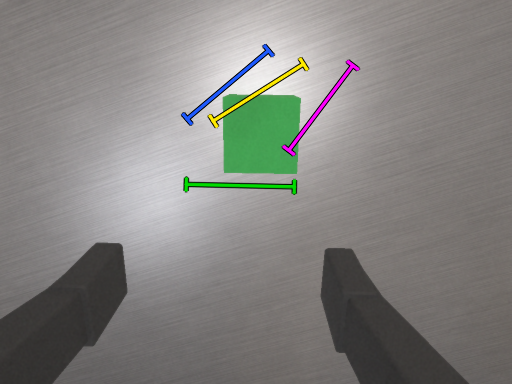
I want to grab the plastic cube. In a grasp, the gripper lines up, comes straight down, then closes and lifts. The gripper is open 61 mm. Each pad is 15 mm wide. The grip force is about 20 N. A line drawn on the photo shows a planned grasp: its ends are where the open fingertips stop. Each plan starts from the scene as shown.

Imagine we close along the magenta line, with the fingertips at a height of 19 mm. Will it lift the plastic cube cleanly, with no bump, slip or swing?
No.

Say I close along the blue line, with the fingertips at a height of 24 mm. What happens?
It slips out as the fingers close.
